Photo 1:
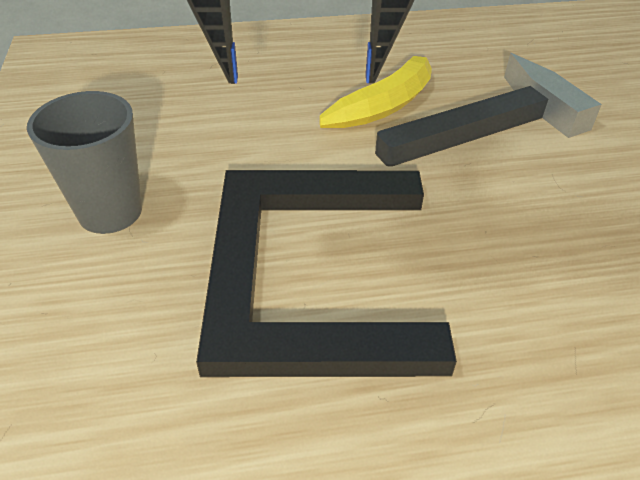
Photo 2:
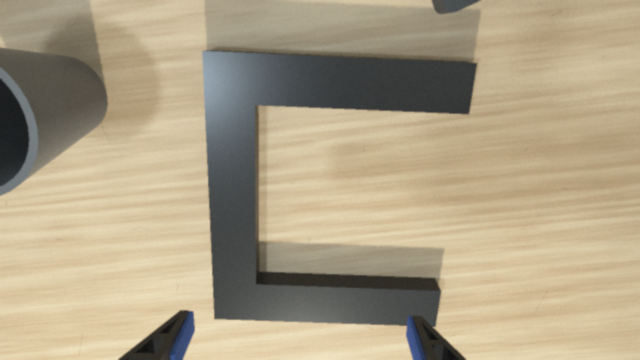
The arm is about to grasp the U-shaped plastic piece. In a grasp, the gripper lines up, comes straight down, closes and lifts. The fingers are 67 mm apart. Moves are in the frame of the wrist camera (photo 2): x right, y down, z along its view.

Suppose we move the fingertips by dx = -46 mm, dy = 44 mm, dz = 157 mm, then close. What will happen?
A finger hits the U-shaped plastic piece on the way in.

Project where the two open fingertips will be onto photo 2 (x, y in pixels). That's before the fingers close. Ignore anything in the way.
[195, 309] and [293, 311]

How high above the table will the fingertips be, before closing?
4 mm

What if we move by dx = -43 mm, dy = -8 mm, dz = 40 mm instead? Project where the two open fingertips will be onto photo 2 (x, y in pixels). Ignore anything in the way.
[118, 268] and [282, 272]

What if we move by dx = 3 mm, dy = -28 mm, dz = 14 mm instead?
[215, 226] and [407, 231]

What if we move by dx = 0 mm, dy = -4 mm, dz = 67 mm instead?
[236, 266] and [378, 269]

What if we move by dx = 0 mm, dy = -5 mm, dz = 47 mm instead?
[226, 272] and [383, 276]

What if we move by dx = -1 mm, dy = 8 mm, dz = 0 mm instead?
[191, 345] and [403, 350]

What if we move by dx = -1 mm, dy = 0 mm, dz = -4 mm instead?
[188, 324] and [406, 329]

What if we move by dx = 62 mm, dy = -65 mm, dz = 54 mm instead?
[369, 133] and [520, 137]
